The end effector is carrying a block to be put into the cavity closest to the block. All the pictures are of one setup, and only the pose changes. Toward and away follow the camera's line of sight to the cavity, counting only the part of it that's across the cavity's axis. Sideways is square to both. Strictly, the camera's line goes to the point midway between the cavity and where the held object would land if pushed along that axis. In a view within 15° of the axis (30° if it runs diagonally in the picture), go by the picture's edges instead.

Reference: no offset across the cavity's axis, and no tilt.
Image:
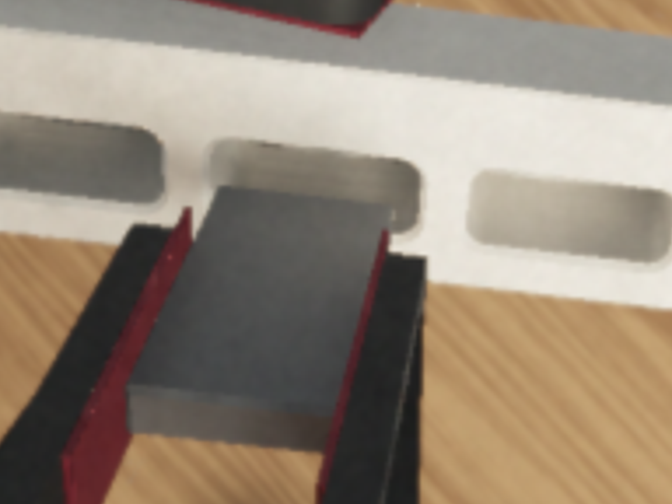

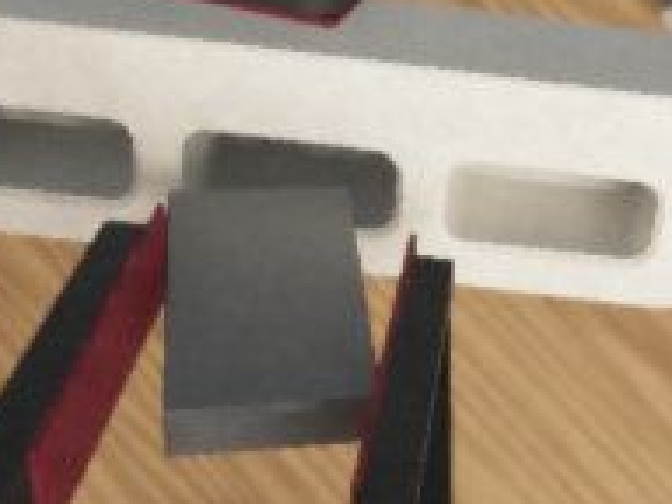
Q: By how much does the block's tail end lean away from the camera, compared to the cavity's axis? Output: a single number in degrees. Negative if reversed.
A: 0

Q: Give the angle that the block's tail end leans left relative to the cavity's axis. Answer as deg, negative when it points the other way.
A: -16

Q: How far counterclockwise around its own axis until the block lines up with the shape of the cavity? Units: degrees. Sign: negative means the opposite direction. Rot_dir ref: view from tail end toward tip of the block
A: 0

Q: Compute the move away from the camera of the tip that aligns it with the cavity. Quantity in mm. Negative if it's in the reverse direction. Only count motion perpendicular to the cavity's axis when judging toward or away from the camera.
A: -2.6

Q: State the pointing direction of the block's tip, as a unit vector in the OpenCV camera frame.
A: [-0.22, -0.54, 0.81]

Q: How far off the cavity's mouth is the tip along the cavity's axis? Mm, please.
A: 3.1 mm

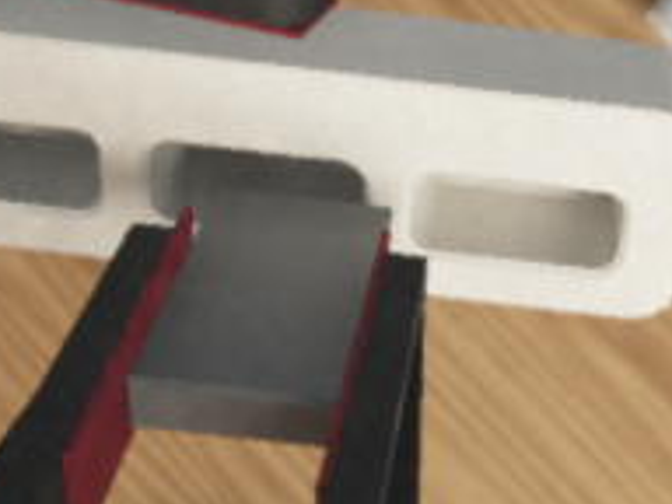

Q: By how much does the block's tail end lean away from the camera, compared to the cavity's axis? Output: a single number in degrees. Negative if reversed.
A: 0

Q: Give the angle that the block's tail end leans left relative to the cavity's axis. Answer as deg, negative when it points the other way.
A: 0

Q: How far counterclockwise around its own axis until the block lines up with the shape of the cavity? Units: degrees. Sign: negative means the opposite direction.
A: 0

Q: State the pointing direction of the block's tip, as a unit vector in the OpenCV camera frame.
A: [0.03, -0.45, 0.89]

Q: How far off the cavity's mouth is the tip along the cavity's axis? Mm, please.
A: 2.0 mm

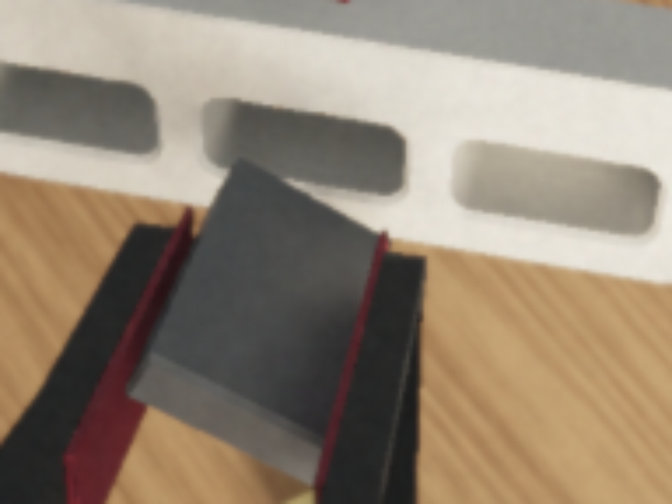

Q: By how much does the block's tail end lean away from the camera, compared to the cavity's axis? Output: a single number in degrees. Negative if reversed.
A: -7

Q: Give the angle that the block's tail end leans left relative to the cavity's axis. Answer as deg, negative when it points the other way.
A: -3

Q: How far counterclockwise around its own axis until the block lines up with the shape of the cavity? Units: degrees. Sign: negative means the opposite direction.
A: +27

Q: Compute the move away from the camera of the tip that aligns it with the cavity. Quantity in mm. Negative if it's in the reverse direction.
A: -1.1

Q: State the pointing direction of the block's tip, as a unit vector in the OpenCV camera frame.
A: [0.03, -0.49, 0.87]

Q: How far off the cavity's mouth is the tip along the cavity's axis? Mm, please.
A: 9.2 mm

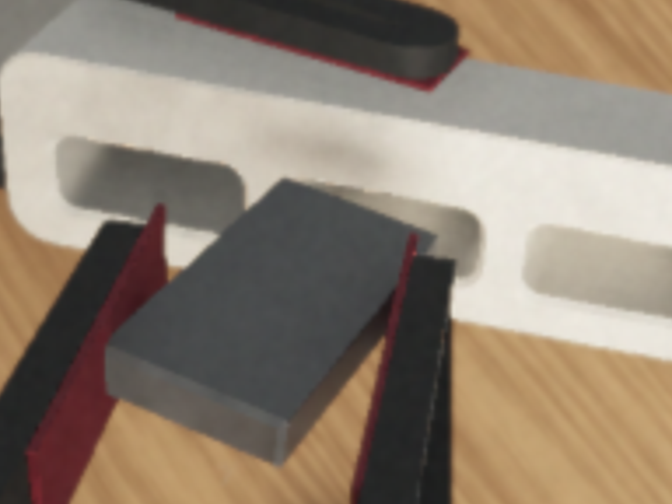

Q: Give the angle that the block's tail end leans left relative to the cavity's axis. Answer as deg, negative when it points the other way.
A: +11

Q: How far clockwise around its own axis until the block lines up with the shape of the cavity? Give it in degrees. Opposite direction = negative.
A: -4

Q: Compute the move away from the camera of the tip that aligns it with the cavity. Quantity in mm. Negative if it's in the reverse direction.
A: +9.2

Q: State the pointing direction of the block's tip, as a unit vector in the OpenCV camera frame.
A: [0.33, -0.42, 0.84]

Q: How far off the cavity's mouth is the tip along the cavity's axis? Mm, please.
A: 11.9 mm

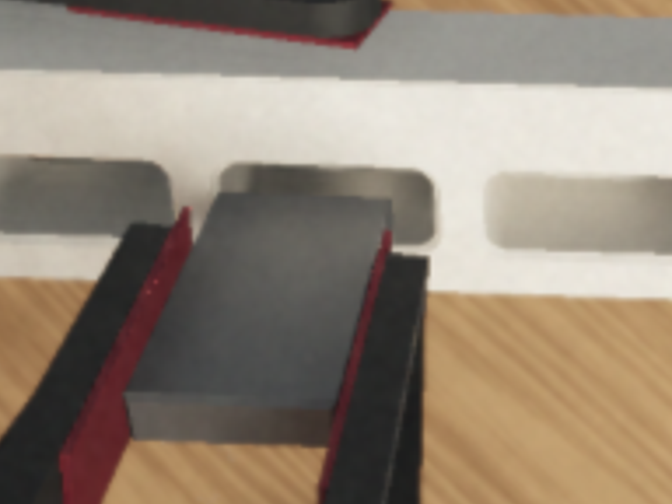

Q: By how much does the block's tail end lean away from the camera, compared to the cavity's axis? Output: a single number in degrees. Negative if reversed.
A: 0

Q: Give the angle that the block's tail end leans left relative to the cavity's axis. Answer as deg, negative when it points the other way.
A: 0

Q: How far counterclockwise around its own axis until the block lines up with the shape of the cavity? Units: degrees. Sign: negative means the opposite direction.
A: 0

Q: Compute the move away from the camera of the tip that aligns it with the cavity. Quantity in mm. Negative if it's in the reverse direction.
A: -1.4

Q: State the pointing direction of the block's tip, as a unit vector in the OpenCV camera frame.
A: [0.04, -0.49, 0.87]

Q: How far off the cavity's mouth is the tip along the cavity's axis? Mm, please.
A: 0.2 mm

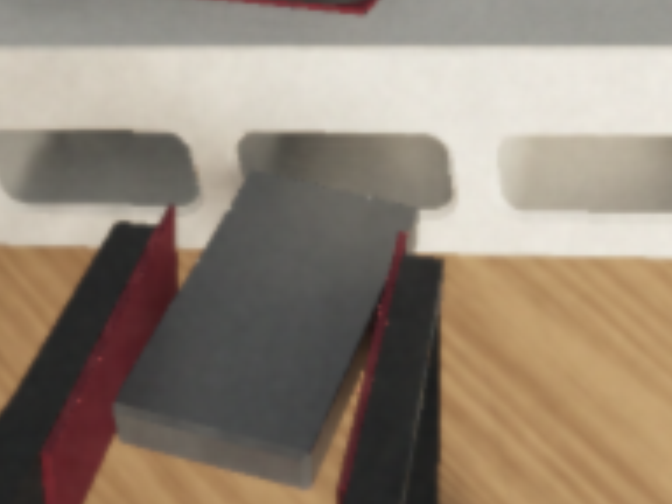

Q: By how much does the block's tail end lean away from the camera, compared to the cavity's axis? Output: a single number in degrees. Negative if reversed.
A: +9

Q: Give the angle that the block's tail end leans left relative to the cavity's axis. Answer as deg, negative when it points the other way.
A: +4

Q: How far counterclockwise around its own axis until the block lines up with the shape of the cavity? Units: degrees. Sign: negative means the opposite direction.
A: +10

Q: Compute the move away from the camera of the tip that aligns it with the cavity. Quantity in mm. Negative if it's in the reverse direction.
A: -1.9

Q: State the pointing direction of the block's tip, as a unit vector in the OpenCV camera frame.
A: [0.22, -0.62, 0.75]

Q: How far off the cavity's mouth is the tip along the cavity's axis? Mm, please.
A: 3.2 mm

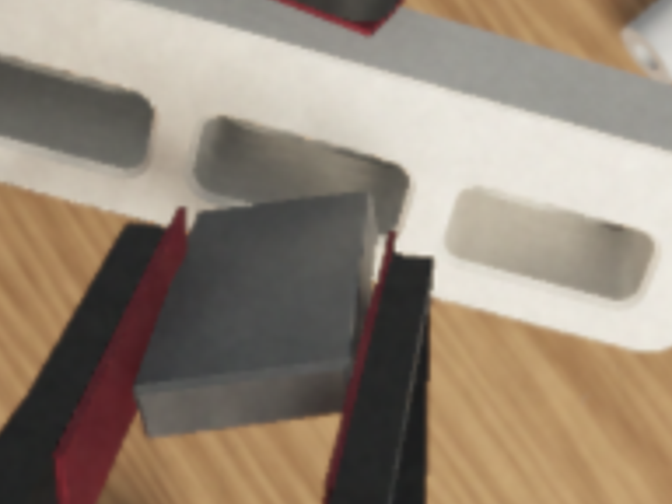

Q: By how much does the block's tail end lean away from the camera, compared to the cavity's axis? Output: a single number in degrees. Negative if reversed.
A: -6

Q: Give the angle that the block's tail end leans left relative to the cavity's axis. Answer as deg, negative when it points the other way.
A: -4

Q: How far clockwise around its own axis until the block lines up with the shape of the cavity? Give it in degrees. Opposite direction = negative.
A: +23

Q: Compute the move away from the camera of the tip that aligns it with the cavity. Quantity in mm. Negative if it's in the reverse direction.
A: -2.9

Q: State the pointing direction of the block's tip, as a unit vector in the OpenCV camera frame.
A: [-0.07, -0.40, 0.91]

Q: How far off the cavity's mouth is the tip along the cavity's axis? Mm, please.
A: 4.9 mm
